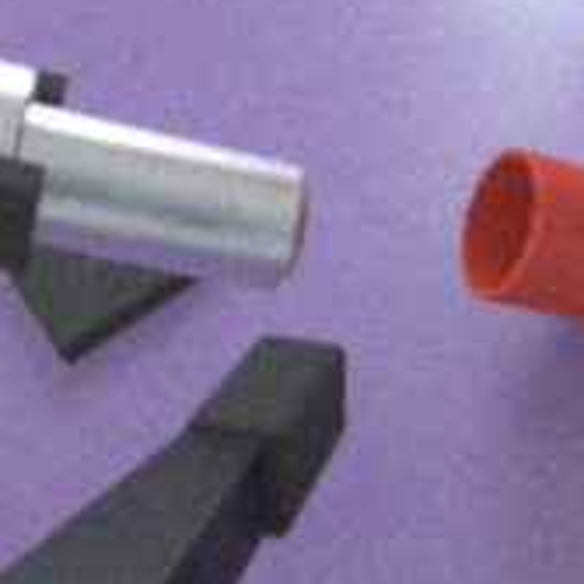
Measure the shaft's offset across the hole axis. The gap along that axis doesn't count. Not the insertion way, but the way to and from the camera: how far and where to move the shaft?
3 mm closer to the camera
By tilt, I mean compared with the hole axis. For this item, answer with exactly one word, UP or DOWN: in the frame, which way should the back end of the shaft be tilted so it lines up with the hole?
UP
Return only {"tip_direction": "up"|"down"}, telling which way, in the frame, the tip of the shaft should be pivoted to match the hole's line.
{"tip_direction": "down"}
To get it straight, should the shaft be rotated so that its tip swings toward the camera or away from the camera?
Away from the camera
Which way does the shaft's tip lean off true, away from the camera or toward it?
Toward
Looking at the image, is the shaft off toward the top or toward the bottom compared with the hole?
It's off toward the bottom of the image.
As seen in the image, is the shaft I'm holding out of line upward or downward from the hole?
downward
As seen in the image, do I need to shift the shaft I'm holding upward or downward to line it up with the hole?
upward
